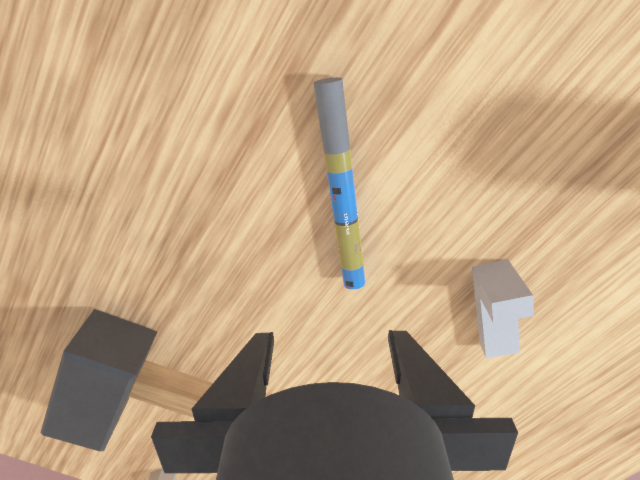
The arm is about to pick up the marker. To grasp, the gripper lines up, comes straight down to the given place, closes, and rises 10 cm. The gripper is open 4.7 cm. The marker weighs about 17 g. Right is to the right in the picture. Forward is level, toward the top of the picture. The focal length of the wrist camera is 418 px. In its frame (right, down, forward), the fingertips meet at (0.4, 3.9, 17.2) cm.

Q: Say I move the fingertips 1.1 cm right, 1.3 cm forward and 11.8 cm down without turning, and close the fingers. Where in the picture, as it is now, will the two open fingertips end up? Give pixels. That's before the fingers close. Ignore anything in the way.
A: (308, 191) and (381, 189)

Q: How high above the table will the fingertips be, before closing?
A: 0.7 cm

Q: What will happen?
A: It's held firmly, and lifts cleanly.

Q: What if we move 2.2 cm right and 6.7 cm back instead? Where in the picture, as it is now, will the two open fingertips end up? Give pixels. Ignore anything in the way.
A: (325, 437) and (421, 436)
